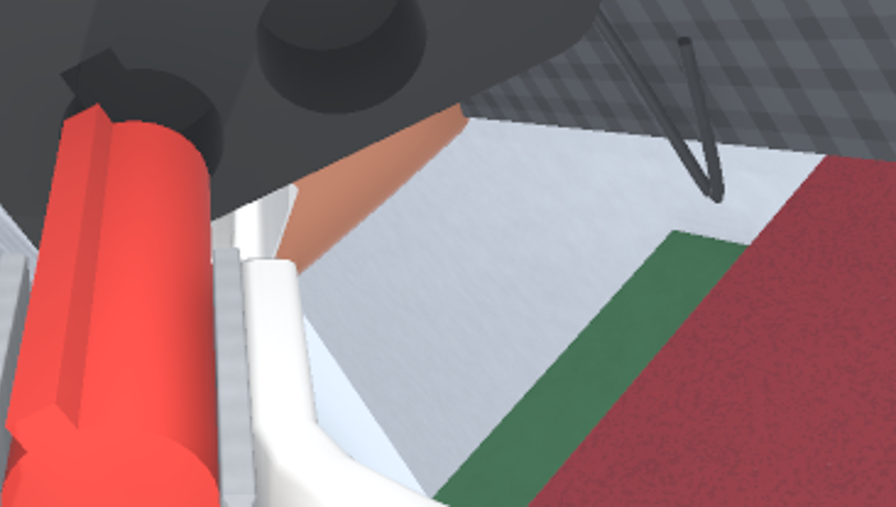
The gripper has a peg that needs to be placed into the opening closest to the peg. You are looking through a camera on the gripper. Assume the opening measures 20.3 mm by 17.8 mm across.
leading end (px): [134, 185]
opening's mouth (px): [141, 140]
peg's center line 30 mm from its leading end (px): [116, 423]
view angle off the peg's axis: 37 deg
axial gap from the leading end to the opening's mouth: 4.7 mm
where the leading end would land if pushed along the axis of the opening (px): [136, 158]
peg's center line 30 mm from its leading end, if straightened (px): [115, 423]
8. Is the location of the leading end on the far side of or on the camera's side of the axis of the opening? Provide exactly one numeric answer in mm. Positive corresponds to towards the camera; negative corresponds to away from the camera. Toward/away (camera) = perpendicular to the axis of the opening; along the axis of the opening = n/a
-2.3
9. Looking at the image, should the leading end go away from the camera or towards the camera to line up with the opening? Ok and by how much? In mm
towards, 2.3 mm
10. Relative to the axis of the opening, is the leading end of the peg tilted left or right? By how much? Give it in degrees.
0 deg
